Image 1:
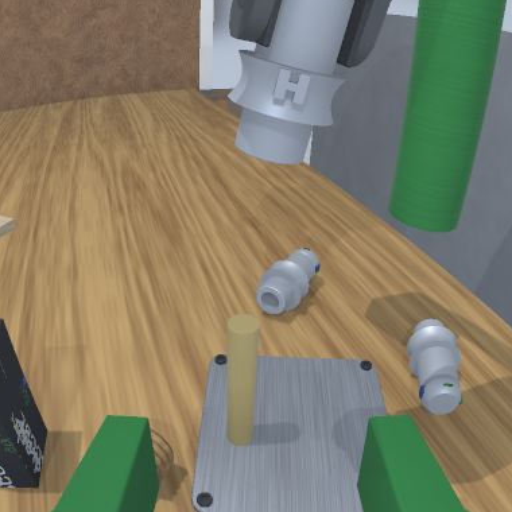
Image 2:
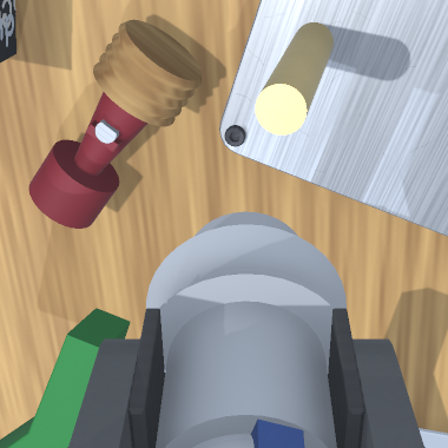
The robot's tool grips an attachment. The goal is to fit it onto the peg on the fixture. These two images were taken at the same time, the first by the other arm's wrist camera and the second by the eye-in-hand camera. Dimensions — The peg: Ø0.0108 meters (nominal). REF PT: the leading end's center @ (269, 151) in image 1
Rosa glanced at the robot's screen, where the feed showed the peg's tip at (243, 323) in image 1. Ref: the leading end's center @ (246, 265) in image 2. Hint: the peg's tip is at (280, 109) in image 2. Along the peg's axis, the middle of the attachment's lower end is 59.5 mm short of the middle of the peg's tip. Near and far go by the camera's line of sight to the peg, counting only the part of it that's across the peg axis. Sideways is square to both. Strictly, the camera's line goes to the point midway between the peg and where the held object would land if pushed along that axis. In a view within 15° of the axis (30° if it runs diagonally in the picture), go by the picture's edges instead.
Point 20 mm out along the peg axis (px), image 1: (245, 272)
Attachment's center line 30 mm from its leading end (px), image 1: (299, 39)
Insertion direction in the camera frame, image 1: [-0.04, 0.82, 0.58]
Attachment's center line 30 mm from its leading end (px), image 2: (246, 400)
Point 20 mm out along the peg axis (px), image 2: (265, 141)
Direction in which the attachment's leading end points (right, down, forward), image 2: [0.00, -0.56, 0.83]
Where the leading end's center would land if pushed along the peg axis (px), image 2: (297, 135)
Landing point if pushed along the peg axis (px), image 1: (258, 331)
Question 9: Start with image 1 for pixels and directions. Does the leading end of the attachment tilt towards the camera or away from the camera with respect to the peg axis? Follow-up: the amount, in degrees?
0°
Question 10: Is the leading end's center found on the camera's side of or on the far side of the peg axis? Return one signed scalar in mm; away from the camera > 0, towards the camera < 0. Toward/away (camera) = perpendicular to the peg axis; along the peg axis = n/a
-3.7
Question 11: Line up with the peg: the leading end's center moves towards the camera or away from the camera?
Away
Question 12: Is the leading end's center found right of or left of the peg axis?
Right
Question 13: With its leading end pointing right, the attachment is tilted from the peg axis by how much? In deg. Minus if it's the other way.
-11
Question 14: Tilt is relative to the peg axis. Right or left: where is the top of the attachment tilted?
right
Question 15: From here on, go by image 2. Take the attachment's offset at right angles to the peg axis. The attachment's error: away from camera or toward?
Away from the camera.
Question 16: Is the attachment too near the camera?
No
